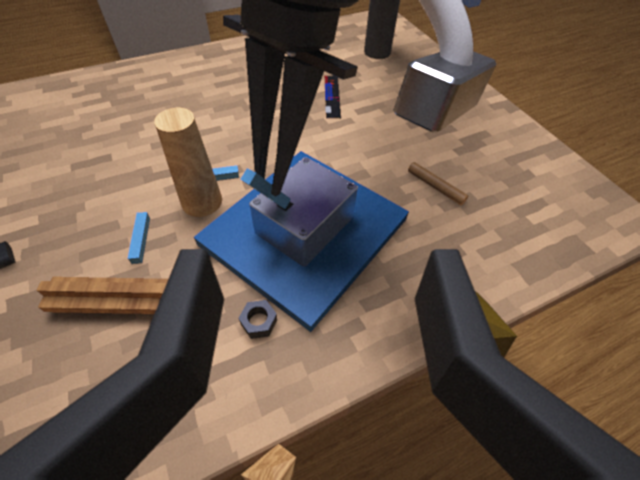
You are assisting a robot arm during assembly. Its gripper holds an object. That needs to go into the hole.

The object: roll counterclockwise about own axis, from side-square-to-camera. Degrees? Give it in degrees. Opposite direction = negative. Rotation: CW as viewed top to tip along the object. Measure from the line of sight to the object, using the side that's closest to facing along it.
+5
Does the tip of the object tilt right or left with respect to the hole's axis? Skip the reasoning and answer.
Right
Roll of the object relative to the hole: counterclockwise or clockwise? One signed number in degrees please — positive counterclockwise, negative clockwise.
0
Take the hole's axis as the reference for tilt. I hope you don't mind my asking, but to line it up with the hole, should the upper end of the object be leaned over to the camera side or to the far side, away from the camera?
Far side
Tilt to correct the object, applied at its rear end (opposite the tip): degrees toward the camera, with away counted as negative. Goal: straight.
-17°
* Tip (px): (283, 201)
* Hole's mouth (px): (285, 204)
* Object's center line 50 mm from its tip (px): (249, 177)
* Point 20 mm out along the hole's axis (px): (284, 187)
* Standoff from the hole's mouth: 3.2 mm
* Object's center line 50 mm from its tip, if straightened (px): (280, 154)
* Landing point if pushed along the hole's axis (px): (284, 204)
